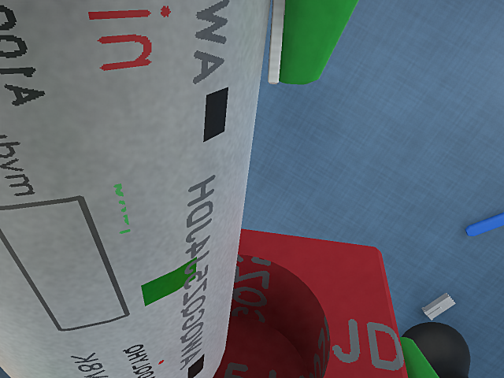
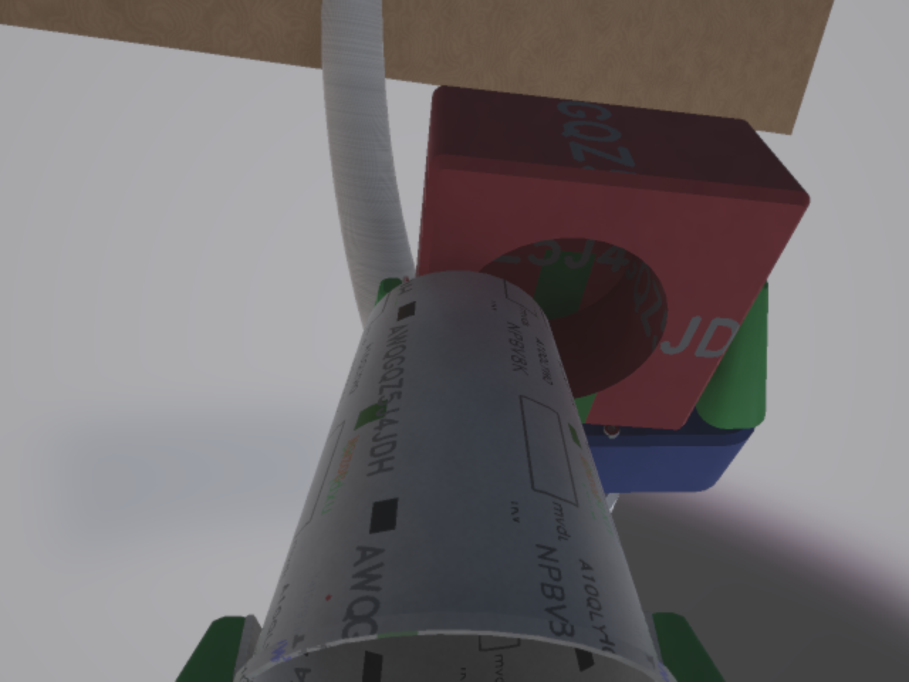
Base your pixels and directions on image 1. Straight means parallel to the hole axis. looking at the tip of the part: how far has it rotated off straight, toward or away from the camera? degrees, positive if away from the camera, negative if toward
-2°

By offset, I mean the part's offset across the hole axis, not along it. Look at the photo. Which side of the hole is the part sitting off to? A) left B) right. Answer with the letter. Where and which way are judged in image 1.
A

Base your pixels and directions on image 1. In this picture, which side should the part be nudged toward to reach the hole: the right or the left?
It should be nudged toward the right.
